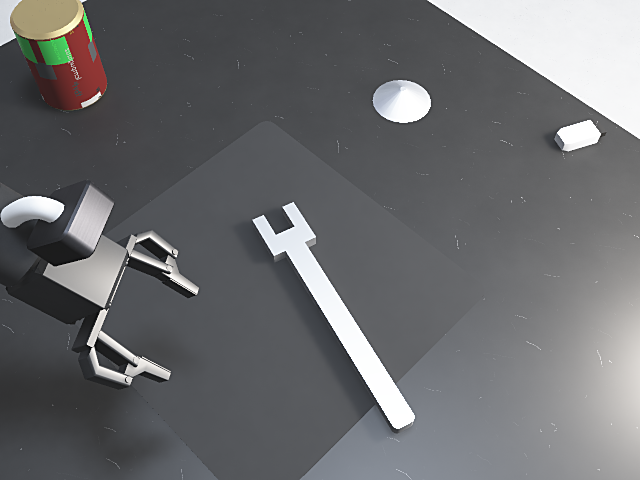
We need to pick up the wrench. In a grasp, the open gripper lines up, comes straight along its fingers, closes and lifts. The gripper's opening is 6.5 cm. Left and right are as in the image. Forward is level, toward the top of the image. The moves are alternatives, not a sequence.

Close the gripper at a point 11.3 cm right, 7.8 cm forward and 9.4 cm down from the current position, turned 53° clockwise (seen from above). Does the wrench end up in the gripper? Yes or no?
Yes

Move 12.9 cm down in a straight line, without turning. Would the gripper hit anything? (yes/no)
yes

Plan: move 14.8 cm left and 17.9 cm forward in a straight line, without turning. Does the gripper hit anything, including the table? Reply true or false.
false

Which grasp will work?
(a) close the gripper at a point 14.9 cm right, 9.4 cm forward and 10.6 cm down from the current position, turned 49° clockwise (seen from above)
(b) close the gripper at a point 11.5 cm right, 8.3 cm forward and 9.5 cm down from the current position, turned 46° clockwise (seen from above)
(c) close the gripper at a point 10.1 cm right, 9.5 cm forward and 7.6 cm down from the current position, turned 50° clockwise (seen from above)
(b)

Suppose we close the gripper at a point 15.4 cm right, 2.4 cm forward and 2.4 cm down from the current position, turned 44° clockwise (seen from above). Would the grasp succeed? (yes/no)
no

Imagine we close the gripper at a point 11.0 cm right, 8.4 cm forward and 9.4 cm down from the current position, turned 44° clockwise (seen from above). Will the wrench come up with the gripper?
Yes

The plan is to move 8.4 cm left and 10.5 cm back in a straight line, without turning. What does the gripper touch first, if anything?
Nothing

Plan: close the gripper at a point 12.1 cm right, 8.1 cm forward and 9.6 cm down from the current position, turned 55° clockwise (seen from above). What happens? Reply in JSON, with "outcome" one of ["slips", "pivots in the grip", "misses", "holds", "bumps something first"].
{"outcome": "holds"}

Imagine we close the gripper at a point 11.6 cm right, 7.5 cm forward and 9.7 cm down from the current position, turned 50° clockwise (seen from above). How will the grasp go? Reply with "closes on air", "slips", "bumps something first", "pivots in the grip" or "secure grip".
secure grip

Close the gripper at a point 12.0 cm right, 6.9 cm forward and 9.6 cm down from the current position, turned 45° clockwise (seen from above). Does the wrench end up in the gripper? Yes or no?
Yes

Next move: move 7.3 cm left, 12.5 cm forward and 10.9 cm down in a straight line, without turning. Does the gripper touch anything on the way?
Yes.
